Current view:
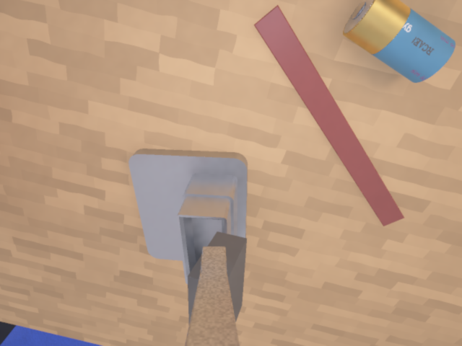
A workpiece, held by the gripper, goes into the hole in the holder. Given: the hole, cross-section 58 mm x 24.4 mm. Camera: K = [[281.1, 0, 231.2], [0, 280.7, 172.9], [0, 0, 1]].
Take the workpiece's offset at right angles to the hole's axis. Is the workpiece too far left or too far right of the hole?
right

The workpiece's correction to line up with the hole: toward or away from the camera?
Away

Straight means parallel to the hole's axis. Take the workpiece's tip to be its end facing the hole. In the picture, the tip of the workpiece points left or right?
right

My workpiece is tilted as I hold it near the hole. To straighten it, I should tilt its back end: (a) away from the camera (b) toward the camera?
a

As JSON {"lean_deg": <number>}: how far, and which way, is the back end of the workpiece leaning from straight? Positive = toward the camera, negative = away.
{"lean_deg": 6}
